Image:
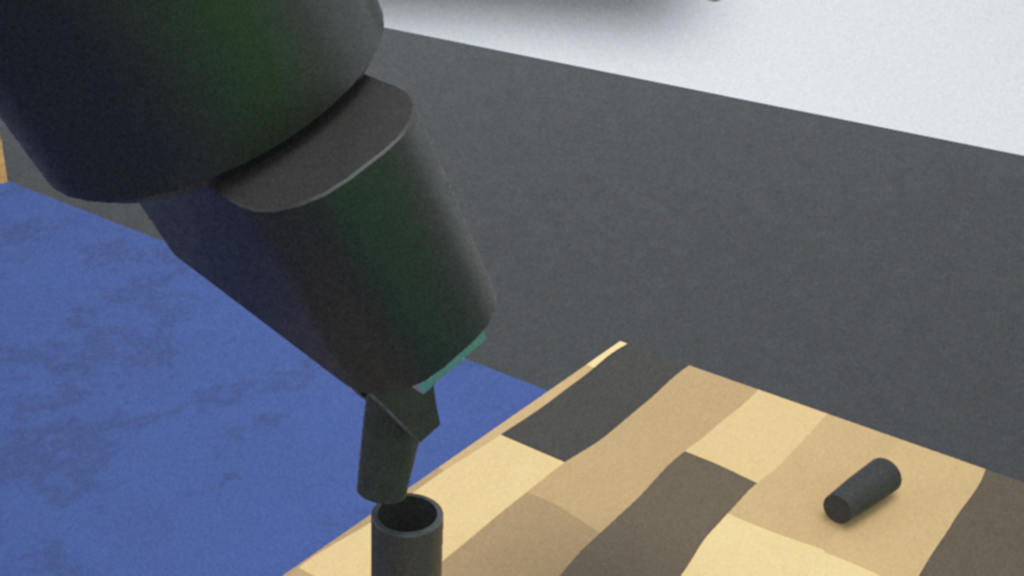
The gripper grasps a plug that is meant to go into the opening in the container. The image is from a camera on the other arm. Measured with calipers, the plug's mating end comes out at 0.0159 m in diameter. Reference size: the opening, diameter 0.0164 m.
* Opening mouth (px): [407, 513]
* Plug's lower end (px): [381, 491]
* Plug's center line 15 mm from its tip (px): [390, 441]
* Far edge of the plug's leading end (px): [381, 479]
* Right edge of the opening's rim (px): [437, 513]
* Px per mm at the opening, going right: 3.7
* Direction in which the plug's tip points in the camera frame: [-0.18, 0.94, 0.28]
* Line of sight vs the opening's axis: 54°
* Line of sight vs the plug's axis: 62°
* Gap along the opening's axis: 7 mm
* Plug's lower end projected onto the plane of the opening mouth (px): [381, 514]
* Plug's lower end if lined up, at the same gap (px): [407, 490]
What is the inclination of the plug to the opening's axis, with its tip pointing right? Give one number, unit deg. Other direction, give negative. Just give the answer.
-8
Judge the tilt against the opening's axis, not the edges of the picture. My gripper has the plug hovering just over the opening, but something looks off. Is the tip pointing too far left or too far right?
Too far left.
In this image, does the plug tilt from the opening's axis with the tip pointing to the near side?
Yes
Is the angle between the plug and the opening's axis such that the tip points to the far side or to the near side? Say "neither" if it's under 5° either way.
Near side
